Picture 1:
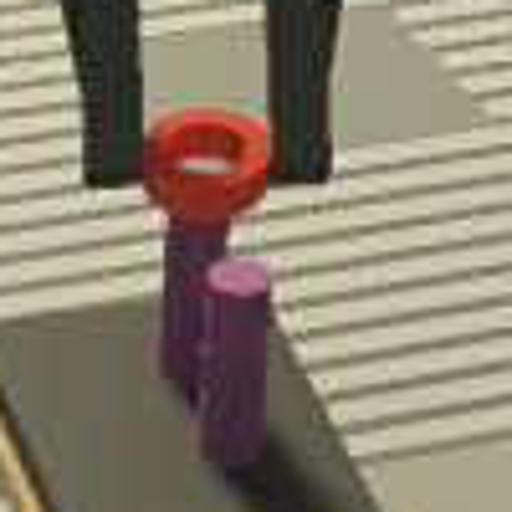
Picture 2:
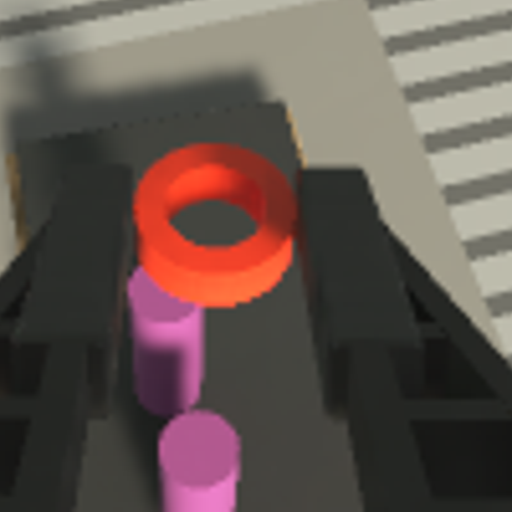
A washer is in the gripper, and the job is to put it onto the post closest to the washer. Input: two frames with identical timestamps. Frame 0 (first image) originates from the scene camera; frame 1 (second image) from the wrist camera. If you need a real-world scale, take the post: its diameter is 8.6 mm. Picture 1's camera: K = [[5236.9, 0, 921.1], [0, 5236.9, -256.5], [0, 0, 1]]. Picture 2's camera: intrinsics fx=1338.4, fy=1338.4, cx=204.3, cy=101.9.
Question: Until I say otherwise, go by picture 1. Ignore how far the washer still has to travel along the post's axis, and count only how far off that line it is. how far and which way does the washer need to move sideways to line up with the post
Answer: 5.3 mm right
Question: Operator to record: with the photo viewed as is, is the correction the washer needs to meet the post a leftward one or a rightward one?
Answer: Rightward
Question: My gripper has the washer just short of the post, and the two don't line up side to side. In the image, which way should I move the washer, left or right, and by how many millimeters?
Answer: Right, 5.3 mm
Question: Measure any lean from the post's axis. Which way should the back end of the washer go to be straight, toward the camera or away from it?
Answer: Away from the camera, by 5.8°.
